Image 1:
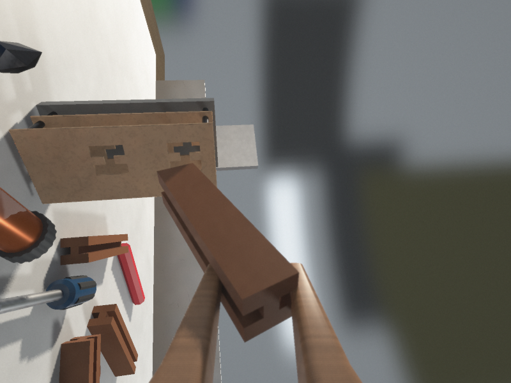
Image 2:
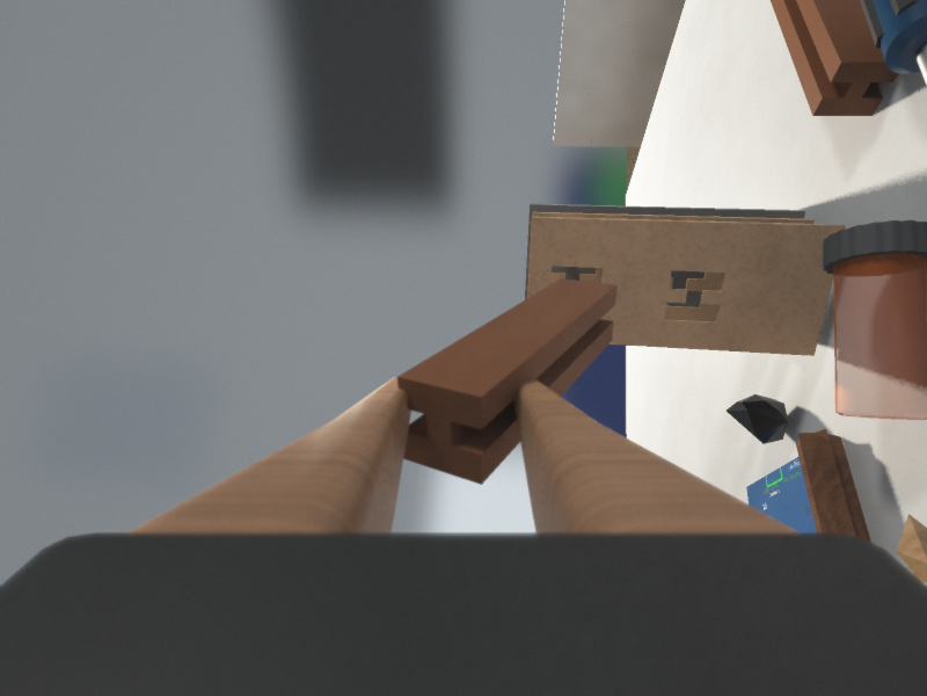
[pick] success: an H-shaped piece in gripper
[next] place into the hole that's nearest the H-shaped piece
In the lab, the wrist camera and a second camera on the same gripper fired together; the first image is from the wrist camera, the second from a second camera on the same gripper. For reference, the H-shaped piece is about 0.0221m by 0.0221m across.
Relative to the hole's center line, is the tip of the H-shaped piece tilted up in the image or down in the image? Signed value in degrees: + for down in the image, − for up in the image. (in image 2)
-3
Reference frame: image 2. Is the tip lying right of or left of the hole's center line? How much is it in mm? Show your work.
Tip at (586, 309), hole at (575, 291)
Gap along the axis ≈ 35.2 mm
Pushed straight in, it lands at (580, 290)
Its miss has a component of 4.7 px right
Scale that way ≈ 2.25 px/mm
Offset = 4.7 / 2.25 = 2.1 mm
=> 2.1 mm right
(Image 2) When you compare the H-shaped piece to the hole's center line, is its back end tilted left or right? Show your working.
Tip at (586, 309)
50 mm back along its center line: (536, 350)
If it were straight, that would be at (599, 350)
The difference has a component of 62.2 px left
At about 3.3 px/mm, that's 62.2 / 3.3 = 18.8 mm
Its back end leans asin(18.8 / 50) = 22° that way, so its tip points right
=> left
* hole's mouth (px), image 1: (184, 157)
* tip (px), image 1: (178, 183)
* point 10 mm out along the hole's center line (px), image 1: (183, 163)
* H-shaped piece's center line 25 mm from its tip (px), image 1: (191, 201)
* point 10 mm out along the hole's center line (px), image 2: (576, 296)
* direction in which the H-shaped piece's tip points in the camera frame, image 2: [0.50, -0.32, 0.80]
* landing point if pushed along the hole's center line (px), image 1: (182, 158)
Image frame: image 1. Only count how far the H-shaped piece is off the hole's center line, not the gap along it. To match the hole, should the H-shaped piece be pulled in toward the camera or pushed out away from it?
Pulled in
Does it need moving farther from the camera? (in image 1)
No.
